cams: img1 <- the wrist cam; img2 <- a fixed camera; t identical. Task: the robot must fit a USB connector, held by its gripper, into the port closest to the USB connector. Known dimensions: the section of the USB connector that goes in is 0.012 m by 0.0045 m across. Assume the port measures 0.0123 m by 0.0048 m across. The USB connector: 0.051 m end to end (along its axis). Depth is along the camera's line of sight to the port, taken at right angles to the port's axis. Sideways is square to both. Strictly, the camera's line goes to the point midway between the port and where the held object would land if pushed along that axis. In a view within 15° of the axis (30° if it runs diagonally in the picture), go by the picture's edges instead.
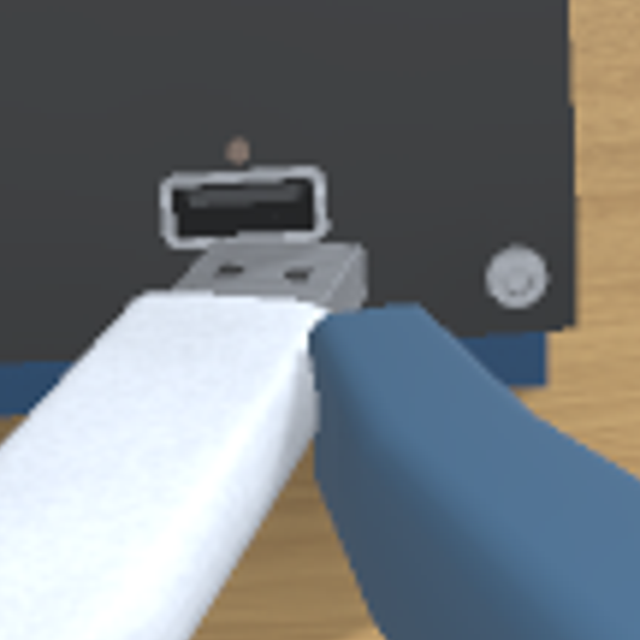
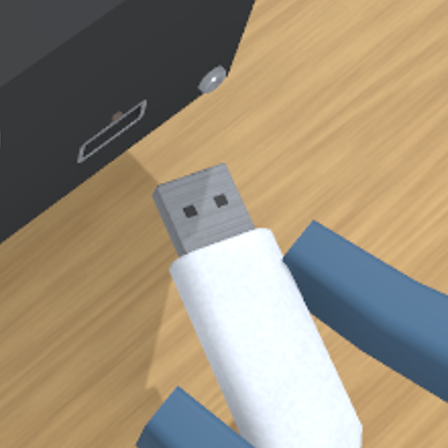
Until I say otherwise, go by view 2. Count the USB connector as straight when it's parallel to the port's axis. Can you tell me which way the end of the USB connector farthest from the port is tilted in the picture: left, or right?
Left

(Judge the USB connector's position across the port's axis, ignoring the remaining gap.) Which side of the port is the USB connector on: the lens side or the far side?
the far side

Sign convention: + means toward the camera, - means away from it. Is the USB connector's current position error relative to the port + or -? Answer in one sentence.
The error is -.

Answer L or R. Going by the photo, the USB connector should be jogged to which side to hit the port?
L
